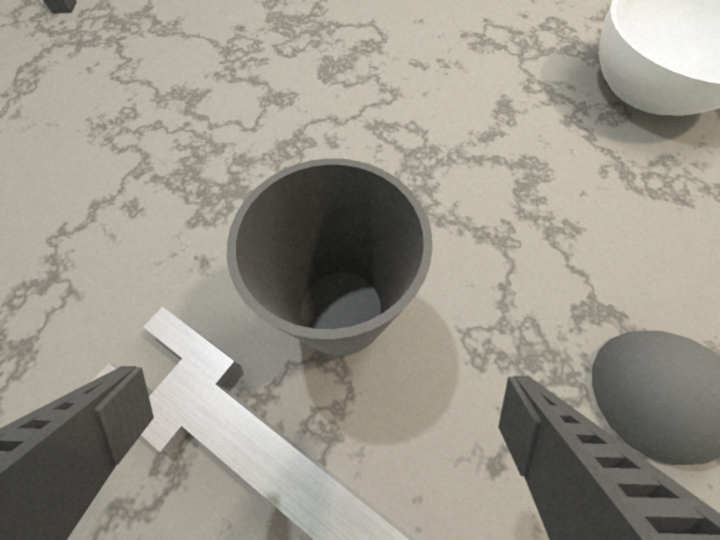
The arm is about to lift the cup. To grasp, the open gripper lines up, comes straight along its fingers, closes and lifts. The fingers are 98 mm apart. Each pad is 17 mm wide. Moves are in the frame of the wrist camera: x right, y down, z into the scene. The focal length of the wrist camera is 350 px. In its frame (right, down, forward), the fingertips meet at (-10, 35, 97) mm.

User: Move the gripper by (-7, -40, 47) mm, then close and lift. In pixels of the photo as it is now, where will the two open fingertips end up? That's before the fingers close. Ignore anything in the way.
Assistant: (200, 256) and (438, 261)

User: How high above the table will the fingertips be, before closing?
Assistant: 85 mm

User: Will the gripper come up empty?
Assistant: No
